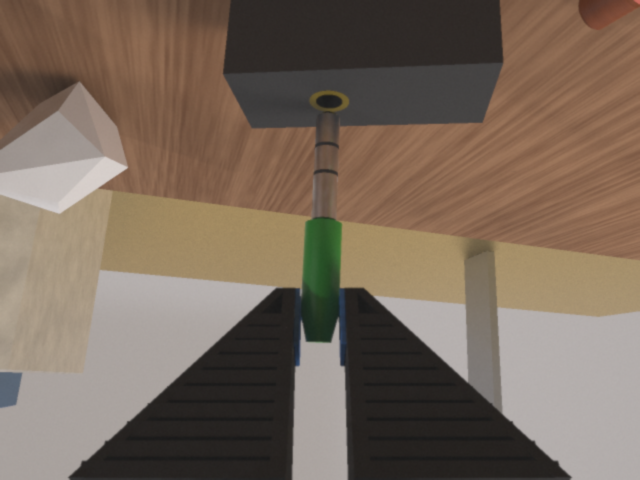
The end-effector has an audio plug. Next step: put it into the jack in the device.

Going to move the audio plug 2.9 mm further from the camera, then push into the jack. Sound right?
Not yet. That move goes the wrong way. Tilt the audio plug's back end 3 deg nearer to the camera, pivoting on its tip. Move the audio plug 2.9 mm nearer to the camera. Then slide it straight in.
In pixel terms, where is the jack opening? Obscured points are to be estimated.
x=329, y=101
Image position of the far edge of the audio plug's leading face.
x=328, y=118
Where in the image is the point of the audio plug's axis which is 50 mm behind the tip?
x=320, y=302
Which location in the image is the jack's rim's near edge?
x=329, y=94
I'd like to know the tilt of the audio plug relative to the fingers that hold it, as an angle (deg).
29 deg
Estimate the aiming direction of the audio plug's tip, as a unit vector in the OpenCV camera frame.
[0.04, -0.97, 0.23]
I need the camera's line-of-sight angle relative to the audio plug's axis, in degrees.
63 deg
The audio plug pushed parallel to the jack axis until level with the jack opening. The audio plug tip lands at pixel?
x=328, y=107
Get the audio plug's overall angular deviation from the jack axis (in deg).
3 deg
